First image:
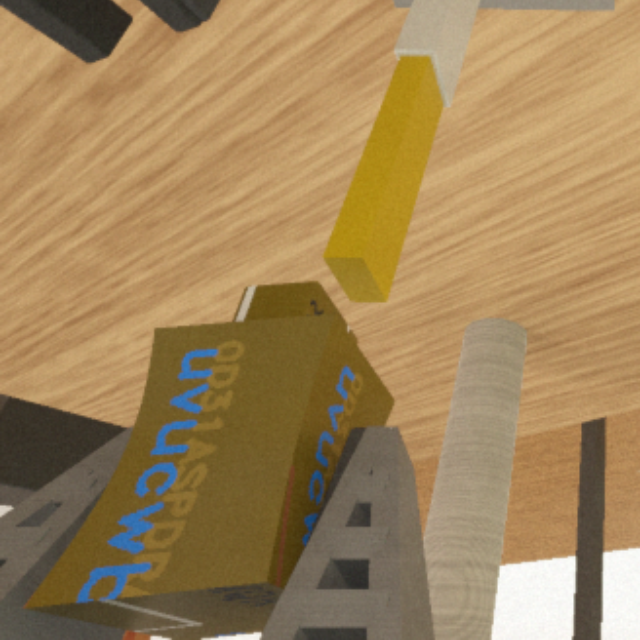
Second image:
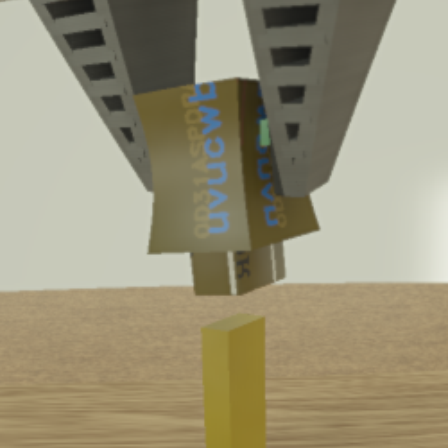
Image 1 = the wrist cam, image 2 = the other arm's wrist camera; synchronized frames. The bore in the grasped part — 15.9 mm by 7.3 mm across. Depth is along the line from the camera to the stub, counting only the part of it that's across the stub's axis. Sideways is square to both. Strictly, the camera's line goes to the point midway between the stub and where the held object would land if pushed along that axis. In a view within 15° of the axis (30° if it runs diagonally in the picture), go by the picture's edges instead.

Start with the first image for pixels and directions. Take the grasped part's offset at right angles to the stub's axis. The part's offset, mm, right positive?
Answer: -5.9 mm

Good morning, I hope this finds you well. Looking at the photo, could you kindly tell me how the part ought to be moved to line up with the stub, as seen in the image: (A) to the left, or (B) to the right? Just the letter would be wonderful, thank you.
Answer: B

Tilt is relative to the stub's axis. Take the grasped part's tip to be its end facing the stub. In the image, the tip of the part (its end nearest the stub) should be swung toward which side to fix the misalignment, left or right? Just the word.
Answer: right

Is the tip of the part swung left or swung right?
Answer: It's swung left.

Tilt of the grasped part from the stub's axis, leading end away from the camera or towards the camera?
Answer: Away

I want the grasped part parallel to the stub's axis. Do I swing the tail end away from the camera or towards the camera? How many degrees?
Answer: Away, 4°

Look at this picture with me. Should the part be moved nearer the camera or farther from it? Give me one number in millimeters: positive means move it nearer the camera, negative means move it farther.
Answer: -1.3 mm

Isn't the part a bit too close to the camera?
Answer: Yes
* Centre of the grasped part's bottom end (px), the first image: (306, 314)
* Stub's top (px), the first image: (356, 280)
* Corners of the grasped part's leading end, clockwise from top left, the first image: (243, 285), (319, 279), (360, 340), (294, 345)
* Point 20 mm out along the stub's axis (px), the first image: (320, 388)
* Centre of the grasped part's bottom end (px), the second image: (241, 286)
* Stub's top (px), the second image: (233, 321)
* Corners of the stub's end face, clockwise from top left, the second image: (201, 327), (239, 312), (264, 316), (228, 331)
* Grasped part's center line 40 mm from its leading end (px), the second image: (225, 96)
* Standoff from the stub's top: 9.0 mm
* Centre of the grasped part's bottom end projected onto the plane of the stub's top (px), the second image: (242, 327)
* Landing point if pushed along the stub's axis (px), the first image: (323, 269)

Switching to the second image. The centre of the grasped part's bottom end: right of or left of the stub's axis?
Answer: Right

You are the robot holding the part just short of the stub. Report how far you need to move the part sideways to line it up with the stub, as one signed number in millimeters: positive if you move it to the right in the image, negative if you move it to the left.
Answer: -1.8 mm
